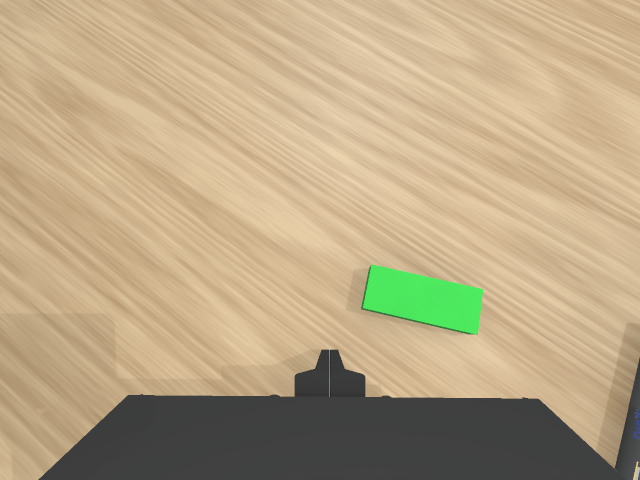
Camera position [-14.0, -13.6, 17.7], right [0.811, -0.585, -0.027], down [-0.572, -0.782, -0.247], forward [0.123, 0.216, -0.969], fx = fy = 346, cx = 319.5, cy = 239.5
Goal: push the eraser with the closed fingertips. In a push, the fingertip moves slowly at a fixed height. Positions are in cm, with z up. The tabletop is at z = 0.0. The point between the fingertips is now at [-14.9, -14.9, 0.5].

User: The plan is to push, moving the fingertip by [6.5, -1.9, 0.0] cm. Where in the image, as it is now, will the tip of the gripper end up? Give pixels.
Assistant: [461, 312]

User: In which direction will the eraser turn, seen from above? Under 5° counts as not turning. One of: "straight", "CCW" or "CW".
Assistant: CCW
